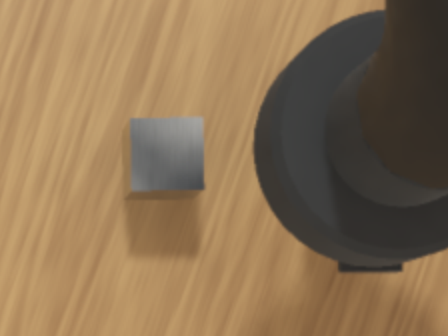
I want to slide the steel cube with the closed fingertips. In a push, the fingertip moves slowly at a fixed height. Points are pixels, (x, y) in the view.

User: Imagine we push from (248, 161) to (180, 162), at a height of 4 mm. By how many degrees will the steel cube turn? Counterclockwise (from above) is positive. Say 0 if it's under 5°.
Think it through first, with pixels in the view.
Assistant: In the view, it goes mostly left.
The center of mass is at (162, 159). Projected to the push's height, it's at (158, 163).
The push's line passes through the center of mass.
Pushing left, through the center of mass, slides it with almost no turn.
Answer: 0
